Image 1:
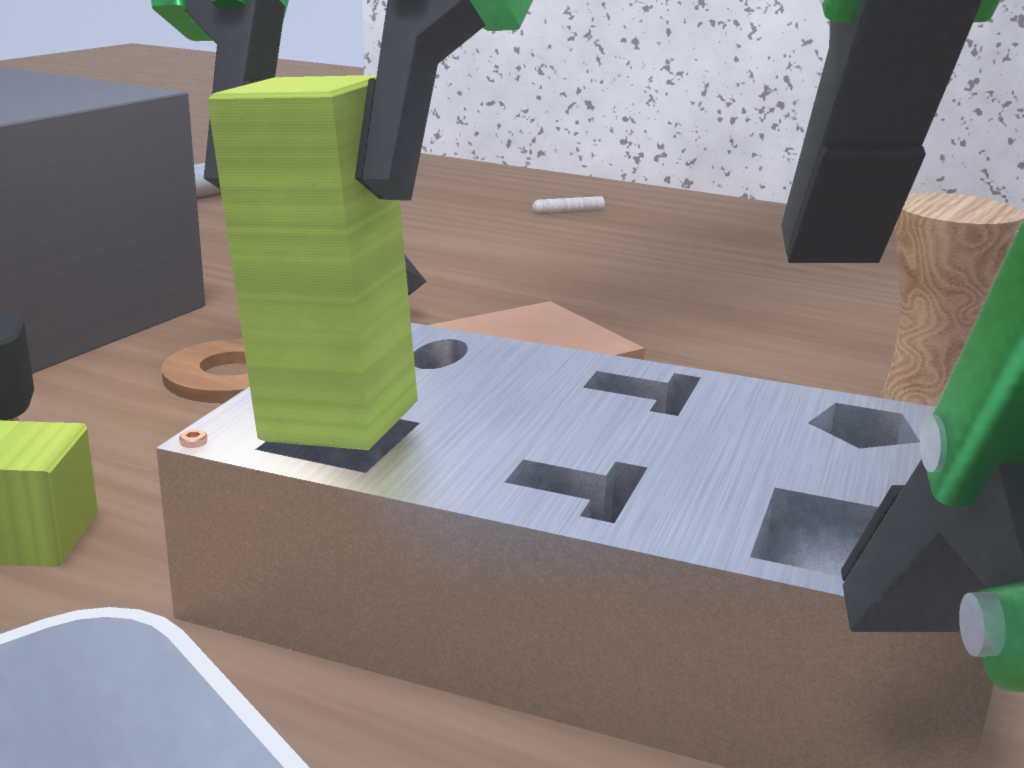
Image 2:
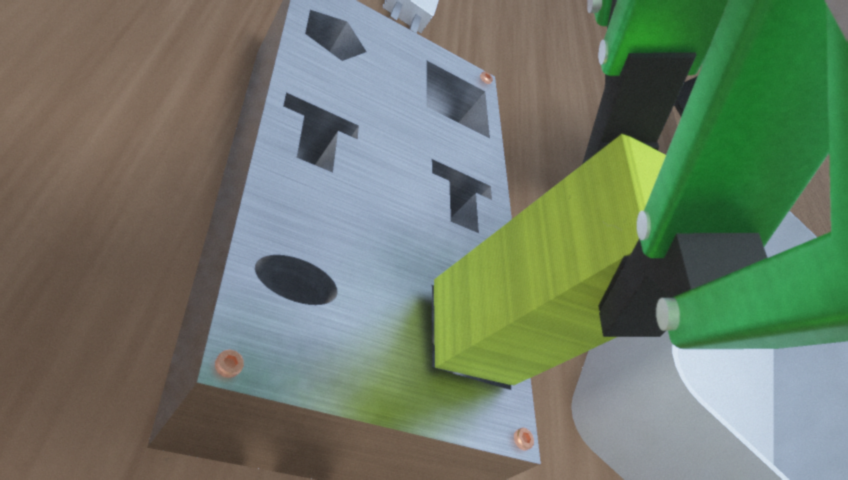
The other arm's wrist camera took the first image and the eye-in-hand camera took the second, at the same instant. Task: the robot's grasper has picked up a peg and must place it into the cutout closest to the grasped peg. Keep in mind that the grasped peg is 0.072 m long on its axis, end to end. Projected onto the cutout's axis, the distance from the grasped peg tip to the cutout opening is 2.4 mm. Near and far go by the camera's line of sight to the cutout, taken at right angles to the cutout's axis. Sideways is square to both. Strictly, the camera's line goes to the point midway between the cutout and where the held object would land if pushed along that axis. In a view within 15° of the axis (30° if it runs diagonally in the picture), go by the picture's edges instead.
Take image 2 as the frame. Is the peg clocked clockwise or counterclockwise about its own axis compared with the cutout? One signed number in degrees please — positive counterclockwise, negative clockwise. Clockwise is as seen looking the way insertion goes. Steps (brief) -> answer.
Across its tip, its midline runs from (469, 295) to (473, 374)
Matched to the cutout, that would run from (471, 295) to (471, 374)
So it's rolled about 3° counterclockwise
So: +3

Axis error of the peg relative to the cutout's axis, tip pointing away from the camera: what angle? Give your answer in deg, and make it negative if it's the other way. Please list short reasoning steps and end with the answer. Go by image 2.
If it were straight, the peg would be seen about 46° from end-on
It's seen about 43° from end-on
Its back end leans 46 - 43 = 3° towards the camera, so its tip points away from the camera
So: +3

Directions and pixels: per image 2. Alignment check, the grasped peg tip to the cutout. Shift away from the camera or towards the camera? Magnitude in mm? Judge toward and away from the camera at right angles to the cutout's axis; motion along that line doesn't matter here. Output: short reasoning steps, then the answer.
Image 2: tip at (471, 333), cutout at (471, 336)
Image 1: tip at (340, 422), cutout at (339, 435)
Let g be the gap along the axis, d the offset away from image 2's camera, and s the offset downward in image 2
s ≈ -0.6 mm
In image 2 it looks 0.7 mm out along the axis: 0.72 g + 0.69 d = 0.7
In image 1 it looks 2.8 mm out along the axis: 0.9 g - 0.42 d - 0.11 s = 2.8
Solving: g = 2.4 mm, d = -1.4 mm
So: away, 1.4 mm

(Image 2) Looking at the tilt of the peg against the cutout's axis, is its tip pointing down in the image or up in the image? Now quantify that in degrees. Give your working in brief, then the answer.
Tip at (471, 333)
50 mm back along its center line: (601, 254)
If it were straight, that would be at (599, 238)
The difference has a component of 14.0 px down in the image
At about 4.49 px/mm, that's 14.0 / 4.49 = 3.1 mm
Its back end leans asin(3.1 / 50) = 4° that way, so its tip points up in the image
So: up, 4°
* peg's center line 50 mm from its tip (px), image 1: (313, 196)
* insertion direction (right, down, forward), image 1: [-0.03, 0.92, 0.39]
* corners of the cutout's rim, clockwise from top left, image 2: (431, 284), (504, 310), (511, 390), (432, 367)
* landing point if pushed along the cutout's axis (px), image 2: (466, 336)
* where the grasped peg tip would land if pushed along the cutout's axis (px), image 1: (340, 432)

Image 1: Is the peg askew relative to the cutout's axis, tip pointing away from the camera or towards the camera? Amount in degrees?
towards, 3°

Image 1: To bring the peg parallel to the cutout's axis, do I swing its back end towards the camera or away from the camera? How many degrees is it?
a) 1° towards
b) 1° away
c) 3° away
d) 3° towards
d
